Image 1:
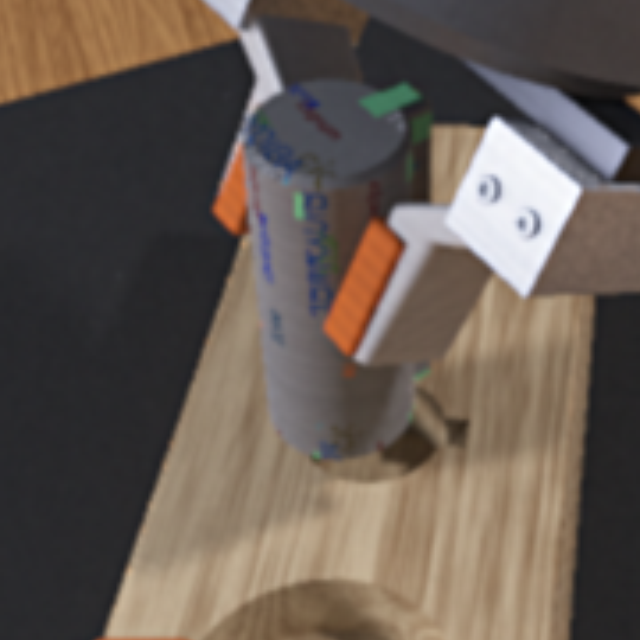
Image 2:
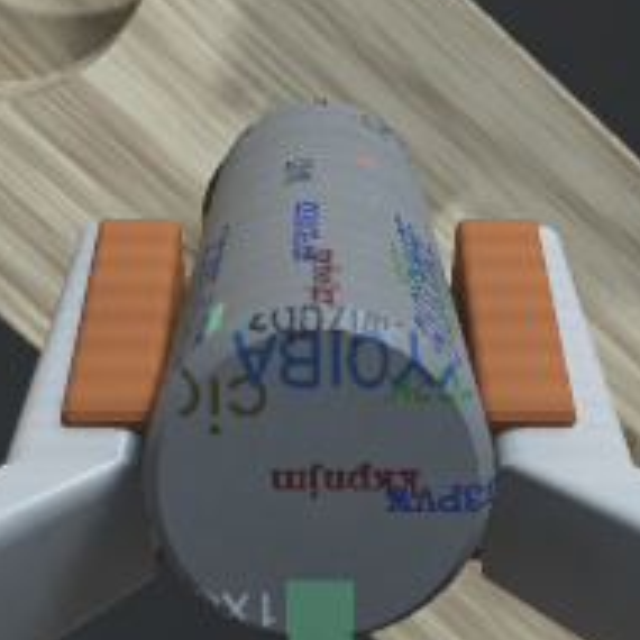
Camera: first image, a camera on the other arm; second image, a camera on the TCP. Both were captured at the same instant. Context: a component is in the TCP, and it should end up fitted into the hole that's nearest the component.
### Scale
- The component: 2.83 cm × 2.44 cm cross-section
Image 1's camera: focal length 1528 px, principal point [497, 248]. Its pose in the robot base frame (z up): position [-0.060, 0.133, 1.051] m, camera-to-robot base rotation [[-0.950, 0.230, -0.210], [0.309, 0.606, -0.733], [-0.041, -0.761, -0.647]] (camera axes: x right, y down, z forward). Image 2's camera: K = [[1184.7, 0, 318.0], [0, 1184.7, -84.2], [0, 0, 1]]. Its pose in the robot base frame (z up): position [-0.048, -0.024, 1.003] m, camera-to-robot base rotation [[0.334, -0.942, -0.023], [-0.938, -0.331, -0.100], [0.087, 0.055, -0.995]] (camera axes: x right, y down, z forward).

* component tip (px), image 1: [341, 407]
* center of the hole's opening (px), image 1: [374, 428]
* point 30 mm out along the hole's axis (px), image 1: [356, 300]
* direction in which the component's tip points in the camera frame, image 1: [-0.04, 0.73, 0.68]
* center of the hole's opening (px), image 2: [299, 218]
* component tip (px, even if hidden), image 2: [318, 197]
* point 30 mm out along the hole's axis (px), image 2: [321, 311]
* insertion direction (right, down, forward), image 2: [-0.09, -0.06, 0.99]
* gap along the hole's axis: 0.007 m
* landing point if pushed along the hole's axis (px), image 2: [313, 181]
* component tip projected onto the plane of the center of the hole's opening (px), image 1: [346, 436]
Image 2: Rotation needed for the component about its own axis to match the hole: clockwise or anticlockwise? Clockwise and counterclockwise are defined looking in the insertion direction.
clockwise
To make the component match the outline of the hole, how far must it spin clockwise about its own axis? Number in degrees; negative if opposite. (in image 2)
+43
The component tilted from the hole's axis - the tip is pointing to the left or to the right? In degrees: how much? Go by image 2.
5 deg right
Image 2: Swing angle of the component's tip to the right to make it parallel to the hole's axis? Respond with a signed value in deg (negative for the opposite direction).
-5
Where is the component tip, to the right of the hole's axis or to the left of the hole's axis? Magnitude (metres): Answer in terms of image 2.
0.003 m right
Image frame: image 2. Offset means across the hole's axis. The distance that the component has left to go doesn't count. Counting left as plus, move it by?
3 mm
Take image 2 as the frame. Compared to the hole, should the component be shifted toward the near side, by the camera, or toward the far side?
Toward the far side, 4 mm.
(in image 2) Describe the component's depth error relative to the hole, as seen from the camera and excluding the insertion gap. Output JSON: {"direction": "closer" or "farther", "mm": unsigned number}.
{"direction": "closer", "mm": 4}
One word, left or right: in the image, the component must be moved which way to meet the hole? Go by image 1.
right
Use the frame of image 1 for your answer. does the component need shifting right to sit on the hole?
yes
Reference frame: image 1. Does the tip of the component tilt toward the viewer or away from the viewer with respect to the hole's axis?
away
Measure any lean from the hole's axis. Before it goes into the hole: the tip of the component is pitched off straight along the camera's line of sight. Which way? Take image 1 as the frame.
Away from the lens
